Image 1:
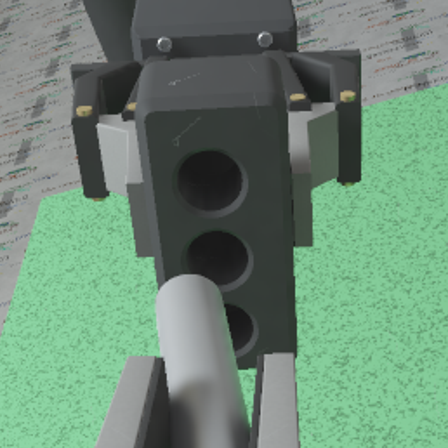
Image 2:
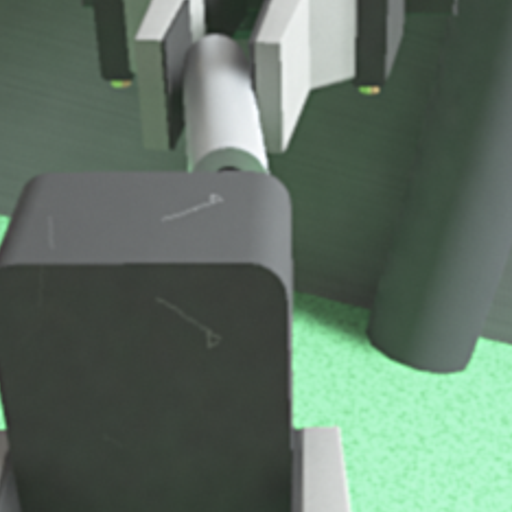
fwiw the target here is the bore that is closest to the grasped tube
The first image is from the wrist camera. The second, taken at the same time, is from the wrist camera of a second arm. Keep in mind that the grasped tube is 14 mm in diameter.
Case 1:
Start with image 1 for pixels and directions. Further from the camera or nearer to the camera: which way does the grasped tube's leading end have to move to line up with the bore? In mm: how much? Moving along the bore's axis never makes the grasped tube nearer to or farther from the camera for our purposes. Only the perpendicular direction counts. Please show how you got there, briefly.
Image 1: tip at (189, 303), bore at (210, 183)
Image 2: tip at (229, 184), bore at (178, 305)
Let g be the gap along the axis, d the offset away from image 1's camera, and s the offset to the right in image 1
s ≈ -4.3 mm
In image 1 it looks 24.5 mm out along the axis: 0.42 g + 0.91 d + 0.02 s = 24.5
In image 2 it looks 22.2 mm out along the axis: 0.5 g - 0.83 d - 0.27 s = 22.2
Solving: g = 49.2 mm, d = 4.3 mm
So: nearer, 4.3 mm
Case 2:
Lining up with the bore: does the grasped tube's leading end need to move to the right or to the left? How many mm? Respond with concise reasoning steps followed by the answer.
Tip at (189, 303), bore at (210, 183)
Gap along the axis ≈ 49.4 mm
Pushed straight in, it lands at (192, 199)
Its miss has a component of 17.8 px to the left
Scale that way ≈ 4.1 px/mm
Offset = 17.8 / 4.1 = 4.3 mm
So: right, 4.3 mm
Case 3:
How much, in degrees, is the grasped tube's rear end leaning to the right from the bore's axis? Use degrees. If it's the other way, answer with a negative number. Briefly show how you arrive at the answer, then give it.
Tip at (189, 303)
30 mm back along its center line: (202, 386)
If it were straight, that would be at (186, 389)
The difference has a component of 16.2 px to the right
At about 5.48 px/mm, that's 16.2 / 5.48 = 3.0 mm
Its rear end leans asin(3.0 / 30) = 6° that way, so its tip points to the left
So: 6
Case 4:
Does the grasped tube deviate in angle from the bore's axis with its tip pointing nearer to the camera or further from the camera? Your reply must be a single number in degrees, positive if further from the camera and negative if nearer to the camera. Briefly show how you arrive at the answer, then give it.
If it were straight, the grasped tube would be seen about 31° from end-on
It's seen about 31° from end-on
Its rear end leans 31 - 31 = 0°
So: 0
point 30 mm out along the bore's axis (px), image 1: (210, 241)
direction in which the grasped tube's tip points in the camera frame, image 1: [-0.18, -0.58, 0.80]
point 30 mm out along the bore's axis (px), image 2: (193, 213)
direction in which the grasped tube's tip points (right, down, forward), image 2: [0.11, 0.61, -0.78]
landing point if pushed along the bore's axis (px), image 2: (213, 328)
